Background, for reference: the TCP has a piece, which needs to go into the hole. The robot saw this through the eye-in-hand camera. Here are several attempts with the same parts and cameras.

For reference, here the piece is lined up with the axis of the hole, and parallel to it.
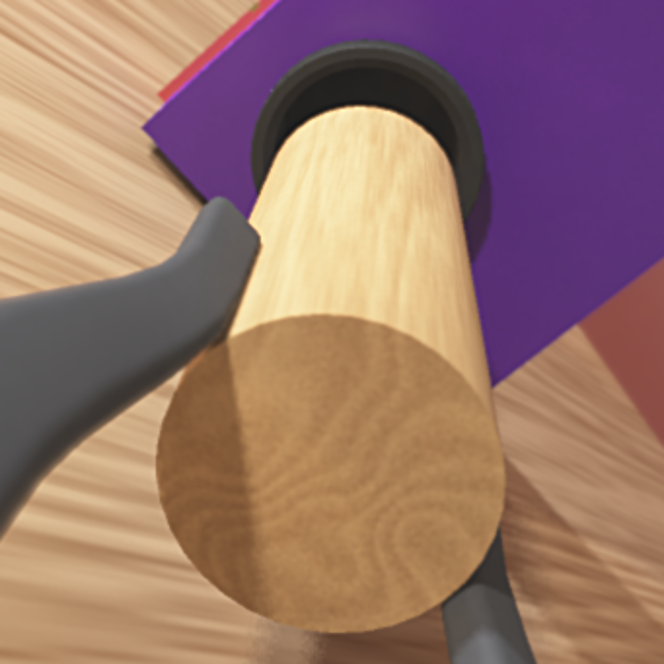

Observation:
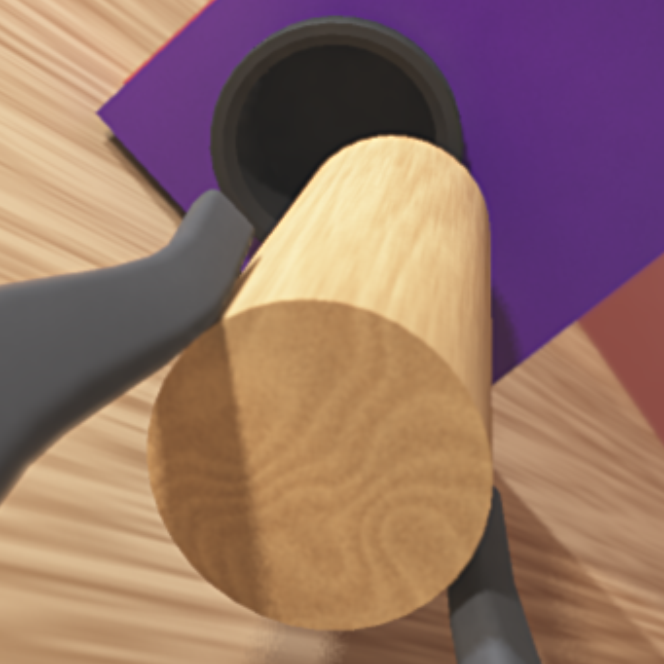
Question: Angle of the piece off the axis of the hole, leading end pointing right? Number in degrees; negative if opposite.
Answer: 3

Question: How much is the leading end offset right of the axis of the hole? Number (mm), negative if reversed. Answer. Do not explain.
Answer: 10.8

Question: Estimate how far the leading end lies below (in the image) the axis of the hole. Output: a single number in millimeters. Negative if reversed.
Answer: 11.9

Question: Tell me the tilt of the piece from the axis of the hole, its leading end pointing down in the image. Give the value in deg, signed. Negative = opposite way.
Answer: 2

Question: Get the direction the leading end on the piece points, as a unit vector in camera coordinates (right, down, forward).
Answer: [0.18, -0.14, 0.97]
